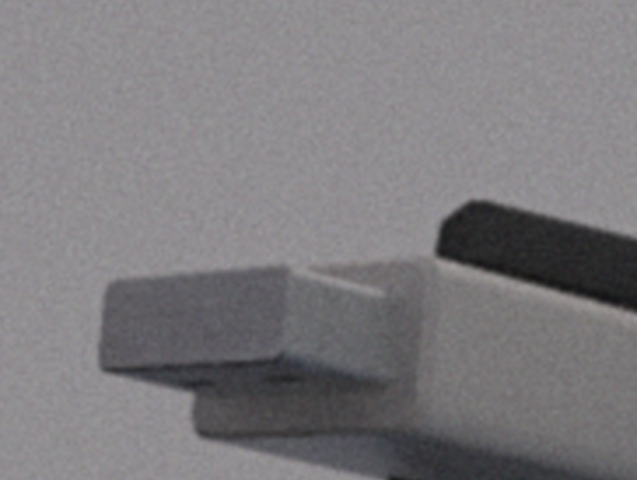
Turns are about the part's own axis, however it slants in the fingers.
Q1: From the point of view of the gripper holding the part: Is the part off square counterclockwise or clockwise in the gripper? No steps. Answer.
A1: Clockwise
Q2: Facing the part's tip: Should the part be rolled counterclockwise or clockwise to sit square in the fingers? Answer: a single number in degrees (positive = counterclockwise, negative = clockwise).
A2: -10.2
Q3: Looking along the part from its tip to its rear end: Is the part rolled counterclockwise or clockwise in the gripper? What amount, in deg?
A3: 10.2° counterclockwise
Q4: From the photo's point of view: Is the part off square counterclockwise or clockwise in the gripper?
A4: Counterclockwise
